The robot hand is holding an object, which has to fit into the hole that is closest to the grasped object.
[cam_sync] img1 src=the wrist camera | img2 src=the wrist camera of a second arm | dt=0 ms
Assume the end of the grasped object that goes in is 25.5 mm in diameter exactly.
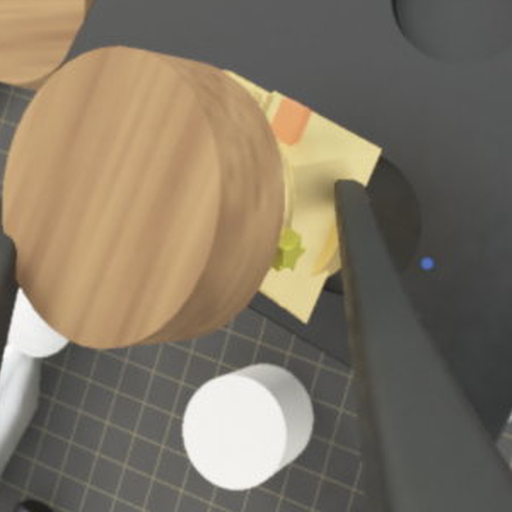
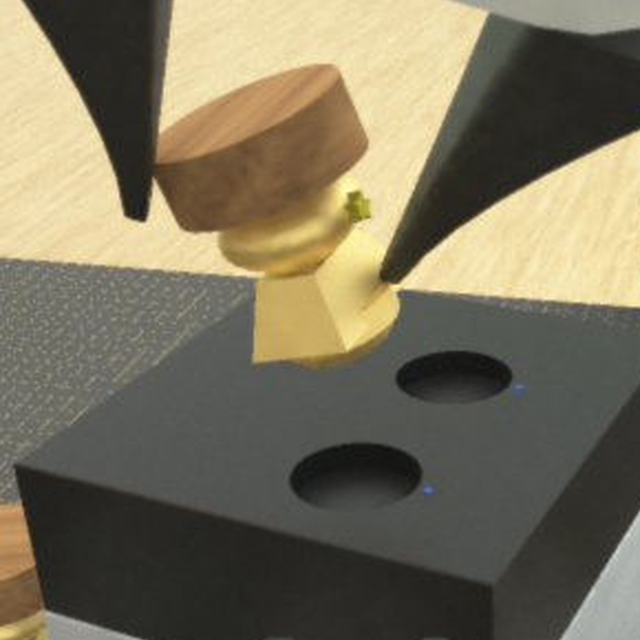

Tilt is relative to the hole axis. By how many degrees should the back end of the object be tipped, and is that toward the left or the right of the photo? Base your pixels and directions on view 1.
19°, toward the right.
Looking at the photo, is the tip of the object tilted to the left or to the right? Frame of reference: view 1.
To the right.
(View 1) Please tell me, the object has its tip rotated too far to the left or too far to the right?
Too far to the right.
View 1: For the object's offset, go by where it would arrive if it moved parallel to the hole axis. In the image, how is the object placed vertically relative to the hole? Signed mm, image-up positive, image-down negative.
+2.0 mm
